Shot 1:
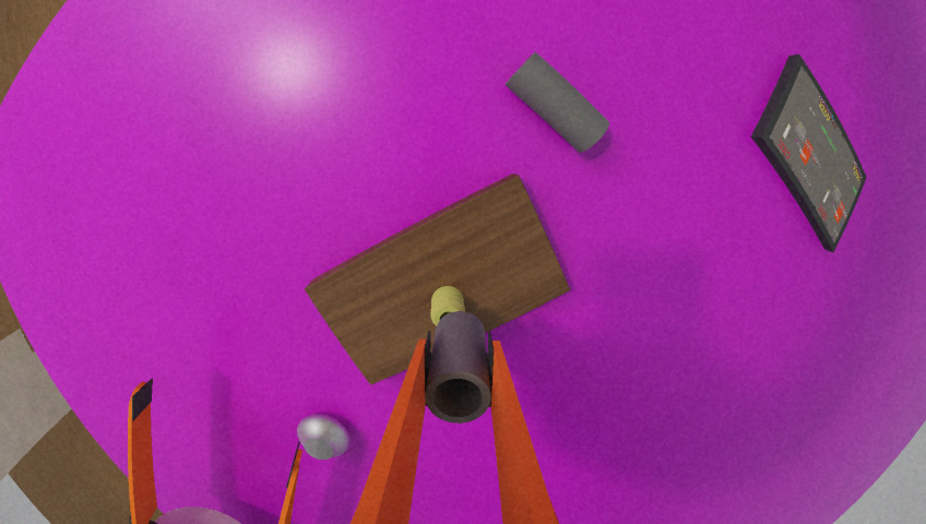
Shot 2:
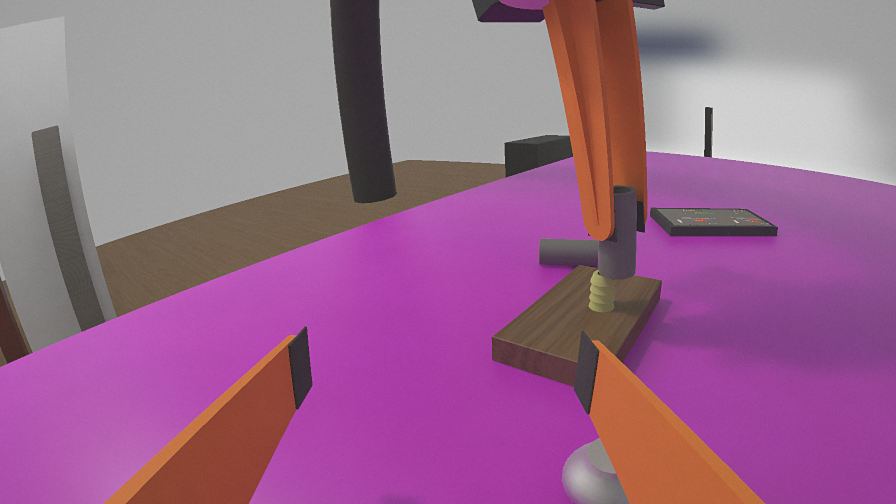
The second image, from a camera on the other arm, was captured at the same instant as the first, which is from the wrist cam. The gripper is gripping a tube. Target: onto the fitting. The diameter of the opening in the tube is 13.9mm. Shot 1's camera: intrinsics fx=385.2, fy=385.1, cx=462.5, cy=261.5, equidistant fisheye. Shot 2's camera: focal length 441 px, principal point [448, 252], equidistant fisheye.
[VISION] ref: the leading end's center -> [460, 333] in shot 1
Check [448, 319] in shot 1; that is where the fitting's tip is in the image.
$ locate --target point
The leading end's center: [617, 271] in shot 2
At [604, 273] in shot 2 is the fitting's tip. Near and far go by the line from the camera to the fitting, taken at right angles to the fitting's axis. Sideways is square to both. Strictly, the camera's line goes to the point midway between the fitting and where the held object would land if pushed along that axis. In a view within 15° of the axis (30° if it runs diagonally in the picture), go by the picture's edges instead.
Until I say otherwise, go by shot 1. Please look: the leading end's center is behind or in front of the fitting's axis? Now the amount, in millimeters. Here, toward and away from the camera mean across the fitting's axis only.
Behind, 5 mm
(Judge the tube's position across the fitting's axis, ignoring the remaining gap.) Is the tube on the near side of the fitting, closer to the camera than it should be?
No
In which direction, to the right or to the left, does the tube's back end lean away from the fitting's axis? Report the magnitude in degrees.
Left, 4°
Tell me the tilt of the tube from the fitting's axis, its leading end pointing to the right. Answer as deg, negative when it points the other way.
+4
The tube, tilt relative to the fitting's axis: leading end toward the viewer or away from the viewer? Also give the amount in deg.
Away, 1°
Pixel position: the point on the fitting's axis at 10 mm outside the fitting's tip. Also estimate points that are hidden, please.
[449, 331]
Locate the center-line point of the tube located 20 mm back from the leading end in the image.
[459, 360]
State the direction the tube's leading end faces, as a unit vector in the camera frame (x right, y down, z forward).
[0.01, -0.28, 0.96]
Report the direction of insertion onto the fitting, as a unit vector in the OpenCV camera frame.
[-0.06, -0.29, 0.96]
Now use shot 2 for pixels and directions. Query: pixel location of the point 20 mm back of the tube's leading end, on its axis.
[617, 233]
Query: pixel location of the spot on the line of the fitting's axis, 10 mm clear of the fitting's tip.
[605, 254]
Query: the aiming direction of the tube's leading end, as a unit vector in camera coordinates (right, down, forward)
[0.13, 0.93, 0.35]
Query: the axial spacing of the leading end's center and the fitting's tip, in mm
2 mm
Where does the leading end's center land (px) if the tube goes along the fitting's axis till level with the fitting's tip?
[616, 274]
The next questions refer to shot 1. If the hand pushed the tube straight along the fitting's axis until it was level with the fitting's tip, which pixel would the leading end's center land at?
[459, 331]
